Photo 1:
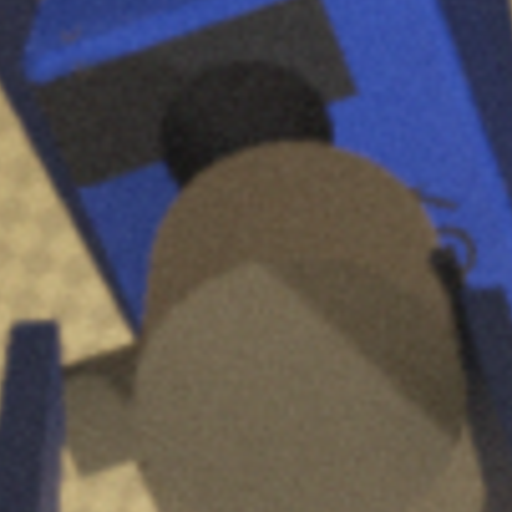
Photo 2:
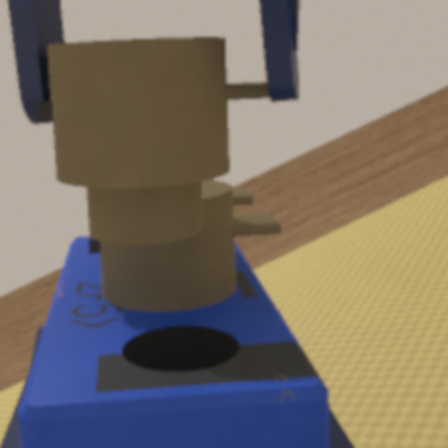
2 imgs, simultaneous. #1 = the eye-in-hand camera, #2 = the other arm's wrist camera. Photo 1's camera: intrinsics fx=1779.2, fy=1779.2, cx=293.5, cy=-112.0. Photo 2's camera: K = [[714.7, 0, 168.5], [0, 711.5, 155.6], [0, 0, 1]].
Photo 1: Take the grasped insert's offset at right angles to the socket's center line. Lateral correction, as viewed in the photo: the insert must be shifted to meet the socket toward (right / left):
Left
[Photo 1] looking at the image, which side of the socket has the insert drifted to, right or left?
right
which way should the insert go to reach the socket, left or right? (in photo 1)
left
